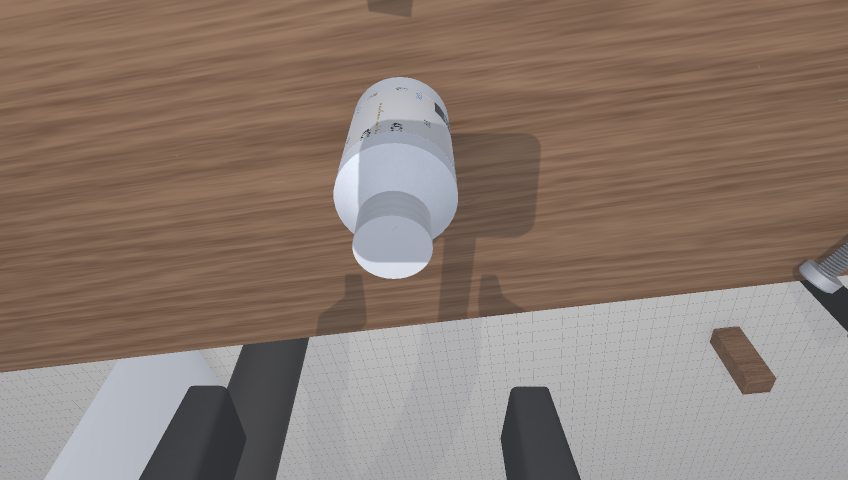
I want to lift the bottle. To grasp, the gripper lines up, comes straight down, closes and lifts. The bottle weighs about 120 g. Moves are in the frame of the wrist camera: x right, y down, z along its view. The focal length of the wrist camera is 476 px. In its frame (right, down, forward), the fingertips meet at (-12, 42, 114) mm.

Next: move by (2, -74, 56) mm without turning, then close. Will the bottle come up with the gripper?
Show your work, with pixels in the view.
Open fingertips: (305, 151) and (484, 153)
Their height above the table: 80 mm
Way in: clear.
The fingers overlap it by 25 mm from their tips.
They meet a corner or a slope.
That's too steep for friction to hold.
Answer: No.
